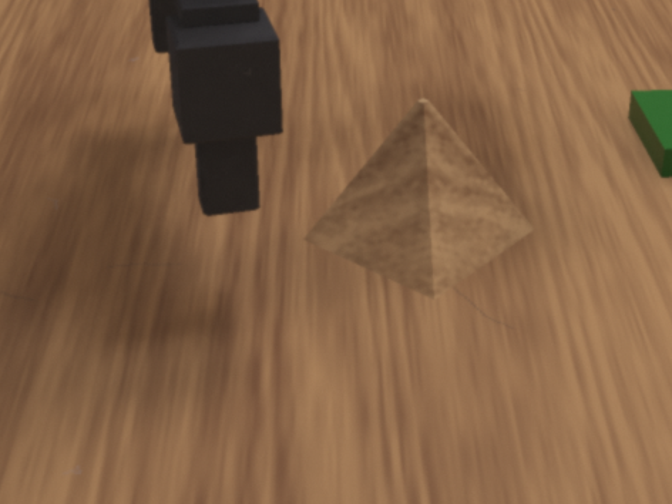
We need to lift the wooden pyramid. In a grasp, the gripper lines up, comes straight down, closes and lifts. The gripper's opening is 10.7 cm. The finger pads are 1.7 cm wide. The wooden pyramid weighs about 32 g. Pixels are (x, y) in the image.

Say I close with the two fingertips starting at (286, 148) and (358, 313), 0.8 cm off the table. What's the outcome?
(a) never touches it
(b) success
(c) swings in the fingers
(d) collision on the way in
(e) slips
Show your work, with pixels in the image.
Way in: clear.
The fingers overlap it by 0.9 cm from their tips.
They meet a corner or a slope.
That's too steep for friction to hold.
Answer: e
